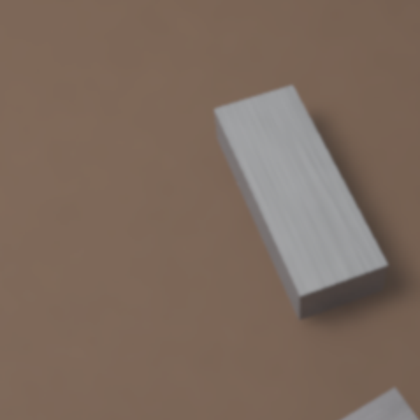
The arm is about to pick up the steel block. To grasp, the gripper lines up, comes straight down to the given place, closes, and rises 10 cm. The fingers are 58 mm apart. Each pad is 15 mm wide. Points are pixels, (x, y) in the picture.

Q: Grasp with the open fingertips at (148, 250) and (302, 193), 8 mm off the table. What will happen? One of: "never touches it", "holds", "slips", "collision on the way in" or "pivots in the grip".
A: collision on the way in
